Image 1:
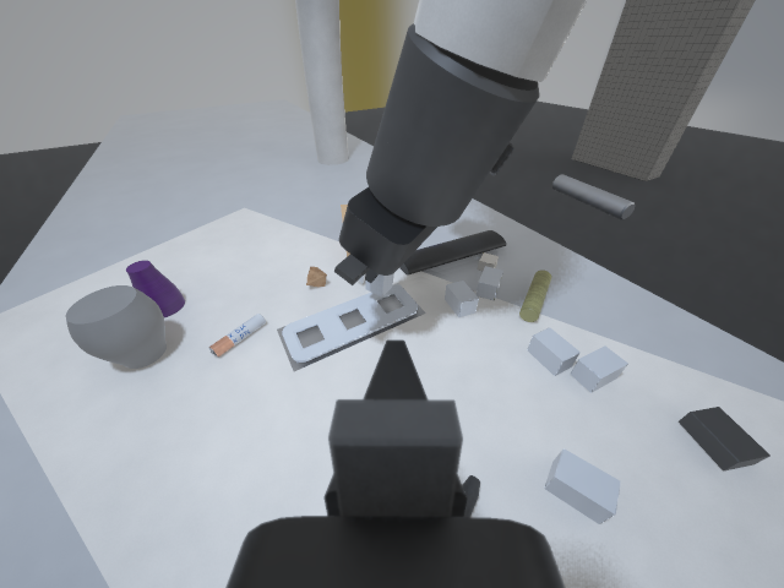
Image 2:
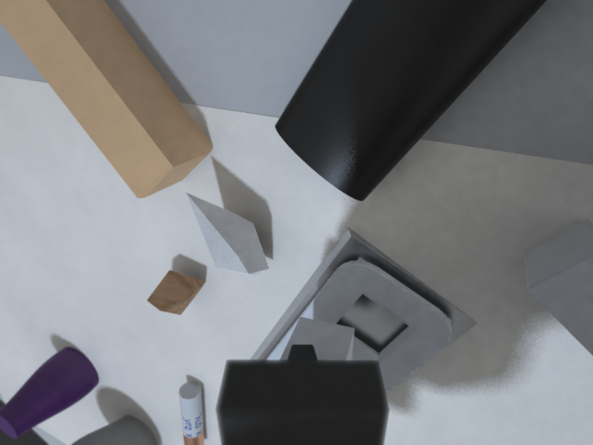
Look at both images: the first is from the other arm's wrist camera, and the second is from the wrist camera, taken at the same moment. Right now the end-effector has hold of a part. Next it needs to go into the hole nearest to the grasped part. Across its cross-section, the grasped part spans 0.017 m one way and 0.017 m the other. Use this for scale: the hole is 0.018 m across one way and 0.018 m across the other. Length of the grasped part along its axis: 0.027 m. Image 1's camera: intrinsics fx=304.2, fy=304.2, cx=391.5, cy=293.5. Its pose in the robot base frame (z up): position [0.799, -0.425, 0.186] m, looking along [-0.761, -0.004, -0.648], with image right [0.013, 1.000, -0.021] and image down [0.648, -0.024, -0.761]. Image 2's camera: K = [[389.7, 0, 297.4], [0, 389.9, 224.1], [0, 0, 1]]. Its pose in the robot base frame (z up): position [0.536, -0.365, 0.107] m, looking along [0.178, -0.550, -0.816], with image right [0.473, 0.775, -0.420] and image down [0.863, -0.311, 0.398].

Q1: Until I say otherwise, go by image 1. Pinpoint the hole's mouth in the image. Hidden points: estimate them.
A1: (390, 302)
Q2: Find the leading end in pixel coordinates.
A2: (379, 288)
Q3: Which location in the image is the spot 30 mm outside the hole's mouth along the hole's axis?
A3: (390, 276)
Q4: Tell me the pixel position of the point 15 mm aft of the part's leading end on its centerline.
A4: (380, 275)
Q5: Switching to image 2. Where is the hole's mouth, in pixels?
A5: (369, 327)
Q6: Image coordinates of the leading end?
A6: (326, 342)
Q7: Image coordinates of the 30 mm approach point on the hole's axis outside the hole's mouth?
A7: (346, 402)
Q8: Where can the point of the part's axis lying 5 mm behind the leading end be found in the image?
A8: (322, 353)
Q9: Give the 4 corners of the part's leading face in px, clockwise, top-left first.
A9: (302, 317), (353, 328), (349, 367), (301, 356)
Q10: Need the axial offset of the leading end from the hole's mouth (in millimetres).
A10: 11 mm
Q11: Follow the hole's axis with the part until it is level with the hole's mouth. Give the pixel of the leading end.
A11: (336, 319)
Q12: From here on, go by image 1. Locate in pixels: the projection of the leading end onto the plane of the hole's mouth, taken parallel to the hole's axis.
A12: (379, 297)
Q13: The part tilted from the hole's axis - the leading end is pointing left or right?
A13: left
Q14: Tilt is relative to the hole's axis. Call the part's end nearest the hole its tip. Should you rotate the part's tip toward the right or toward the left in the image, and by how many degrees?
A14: Toward the right, 4°
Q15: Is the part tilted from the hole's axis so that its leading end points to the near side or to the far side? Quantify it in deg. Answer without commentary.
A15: 0°
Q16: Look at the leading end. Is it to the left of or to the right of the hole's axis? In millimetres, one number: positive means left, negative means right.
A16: 10
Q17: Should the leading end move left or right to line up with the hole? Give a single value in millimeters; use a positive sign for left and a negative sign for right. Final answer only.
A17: -10
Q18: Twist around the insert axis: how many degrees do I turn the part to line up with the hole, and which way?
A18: 28°, clockwise
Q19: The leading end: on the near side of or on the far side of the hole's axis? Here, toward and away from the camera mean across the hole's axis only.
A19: far side
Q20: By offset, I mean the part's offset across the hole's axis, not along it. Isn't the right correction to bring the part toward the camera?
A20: Yes
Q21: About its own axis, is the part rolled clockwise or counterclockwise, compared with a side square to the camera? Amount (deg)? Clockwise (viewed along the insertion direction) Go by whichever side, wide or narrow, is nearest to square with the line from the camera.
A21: clockwise, 30°
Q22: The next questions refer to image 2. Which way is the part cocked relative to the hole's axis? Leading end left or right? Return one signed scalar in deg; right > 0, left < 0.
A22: -3
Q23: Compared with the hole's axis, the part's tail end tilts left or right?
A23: right
